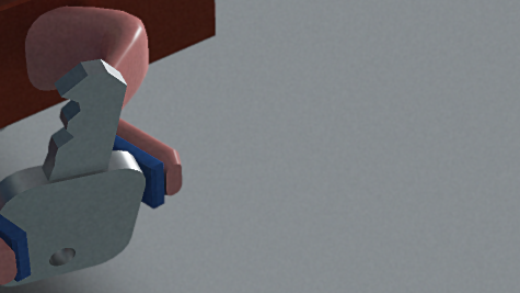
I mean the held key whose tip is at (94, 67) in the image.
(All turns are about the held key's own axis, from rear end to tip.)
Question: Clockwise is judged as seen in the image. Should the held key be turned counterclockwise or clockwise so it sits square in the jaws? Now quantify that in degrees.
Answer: counterclockwise, 16 degrees
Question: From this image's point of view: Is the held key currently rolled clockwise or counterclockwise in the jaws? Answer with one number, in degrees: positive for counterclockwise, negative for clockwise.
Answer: -16
